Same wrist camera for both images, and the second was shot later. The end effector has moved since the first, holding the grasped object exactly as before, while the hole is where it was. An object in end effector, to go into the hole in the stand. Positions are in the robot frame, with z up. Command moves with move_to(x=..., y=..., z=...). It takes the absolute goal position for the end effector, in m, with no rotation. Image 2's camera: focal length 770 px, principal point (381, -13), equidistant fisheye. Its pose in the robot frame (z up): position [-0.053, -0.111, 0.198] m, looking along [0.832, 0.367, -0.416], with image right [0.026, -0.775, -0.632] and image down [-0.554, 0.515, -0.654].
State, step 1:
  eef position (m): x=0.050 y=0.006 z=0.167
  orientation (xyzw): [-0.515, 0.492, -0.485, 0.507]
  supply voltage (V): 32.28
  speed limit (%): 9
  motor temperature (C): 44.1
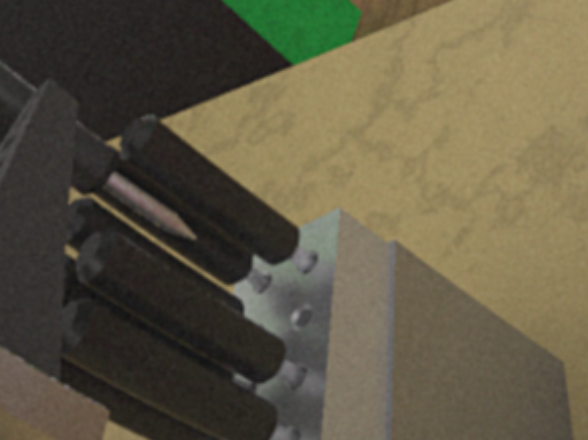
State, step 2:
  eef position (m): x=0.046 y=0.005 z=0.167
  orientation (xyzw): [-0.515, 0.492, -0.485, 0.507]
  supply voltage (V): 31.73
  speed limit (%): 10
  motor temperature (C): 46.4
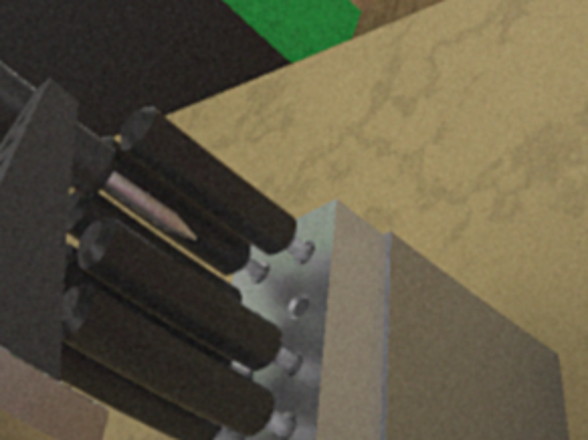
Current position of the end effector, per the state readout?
x=0.046 y=0.005 z=0.167

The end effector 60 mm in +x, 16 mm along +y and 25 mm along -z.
move_to(x=0.106, y=0.021, z=0.142)
